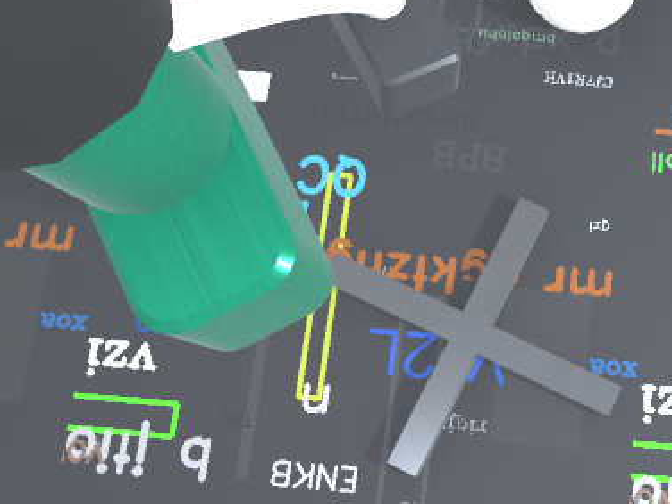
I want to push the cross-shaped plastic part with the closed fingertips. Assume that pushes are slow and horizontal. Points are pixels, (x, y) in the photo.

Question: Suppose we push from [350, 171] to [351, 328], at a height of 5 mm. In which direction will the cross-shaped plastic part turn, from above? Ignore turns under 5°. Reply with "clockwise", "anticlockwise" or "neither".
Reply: anticlockwise
